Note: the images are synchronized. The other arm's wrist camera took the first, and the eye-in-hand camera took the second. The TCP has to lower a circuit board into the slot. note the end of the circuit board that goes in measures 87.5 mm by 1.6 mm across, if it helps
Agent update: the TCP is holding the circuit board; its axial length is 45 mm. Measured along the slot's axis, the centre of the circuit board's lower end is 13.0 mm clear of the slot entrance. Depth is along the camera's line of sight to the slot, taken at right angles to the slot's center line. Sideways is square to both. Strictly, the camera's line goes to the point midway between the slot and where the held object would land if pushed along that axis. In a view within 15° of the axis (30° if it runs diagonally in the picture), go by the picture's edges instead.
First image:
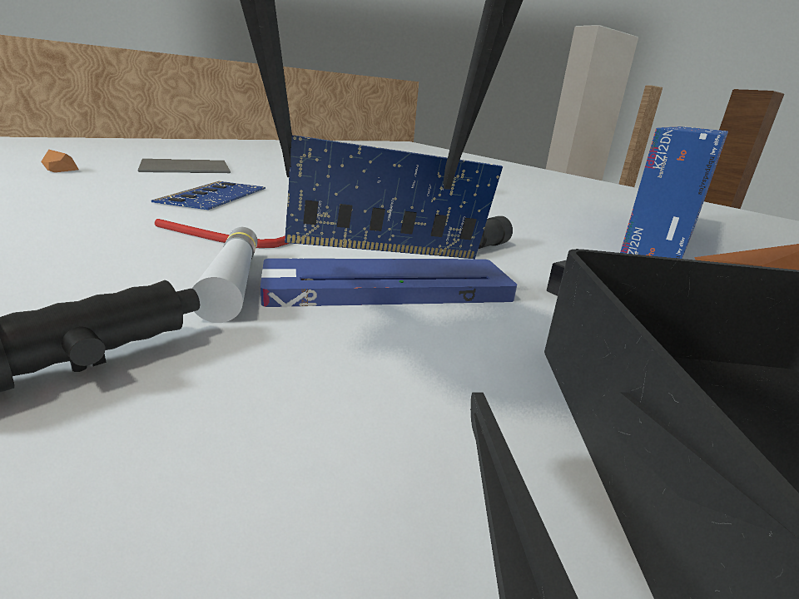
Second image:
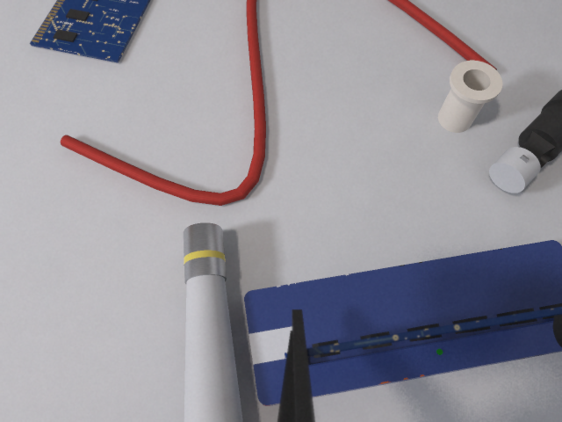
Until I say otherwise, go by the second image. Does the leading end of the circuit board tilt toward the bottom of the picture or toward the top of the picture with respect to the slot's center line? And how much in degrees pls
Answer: 9 degrees up
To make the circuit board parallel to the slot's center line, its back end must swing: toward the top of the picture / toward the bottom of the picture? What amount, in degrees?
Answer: 9 degrees up
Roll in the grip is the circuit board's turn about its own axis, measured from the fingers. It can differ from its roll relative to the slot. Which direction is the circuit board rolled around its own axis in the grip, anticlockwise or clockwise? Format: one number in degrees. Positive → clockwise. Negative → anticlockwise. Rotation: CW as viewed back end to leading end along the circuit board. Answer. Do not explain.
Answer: -9
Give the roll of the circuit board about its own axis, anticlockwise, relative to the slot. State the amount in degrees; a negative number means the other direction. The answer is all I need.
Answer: 0
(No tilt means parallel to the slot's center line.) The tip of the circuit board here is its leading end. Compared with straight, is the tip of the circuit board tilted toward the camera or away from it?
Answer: The tip is tilted 2° toward the camera.
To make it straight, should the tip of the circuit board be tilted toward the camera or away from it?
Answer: The tip should be tilted 2° away from the camera.
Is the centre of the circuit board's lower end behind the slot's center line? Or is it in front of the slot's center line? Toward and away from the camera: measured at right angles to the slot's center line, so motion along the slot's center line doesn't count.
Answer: In front
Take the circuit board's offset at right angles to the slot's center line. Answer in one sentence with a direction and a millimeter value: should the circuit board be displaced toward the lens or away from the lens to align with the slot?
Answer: It should be displaced 7.0 mm away from the lens.
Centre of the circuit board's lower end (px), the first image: (384, 250)
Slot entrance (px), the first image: (399, 277)
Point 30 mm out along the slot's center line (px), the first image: (404, 214)
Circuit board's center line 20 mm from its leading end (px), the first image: (392, 208)
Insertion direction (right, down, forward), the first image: [-0.08, 0.91, 0.40]
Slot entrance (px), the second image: (434, 337)
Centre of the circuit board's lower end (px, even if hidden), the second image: (423, 332)
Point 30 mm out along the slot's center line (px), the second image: (467, 318)
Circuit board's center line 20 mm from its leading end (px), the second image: (453, 328)
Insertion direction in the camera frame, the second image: [0.00, 0.42, 0.91]
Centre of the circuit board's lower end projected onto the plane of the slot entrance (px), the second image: (412, 339)
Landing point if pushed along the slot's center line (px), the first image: (382, 277)
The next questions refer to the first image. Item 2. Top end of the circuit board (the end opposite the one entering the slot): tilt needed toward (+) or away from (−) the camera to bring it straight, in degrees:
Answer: -6°
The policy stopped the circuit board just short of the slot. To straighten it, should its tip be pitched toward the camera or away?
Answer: Its tip should be pitched toward the camera.
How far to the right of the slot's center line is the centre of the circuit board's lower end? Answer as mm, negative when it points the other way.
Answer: -7.5
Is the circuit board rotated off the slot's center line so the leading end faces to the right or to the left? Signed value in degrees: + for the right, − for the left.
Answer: -6
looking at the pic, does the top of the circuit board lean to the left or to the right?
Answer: right
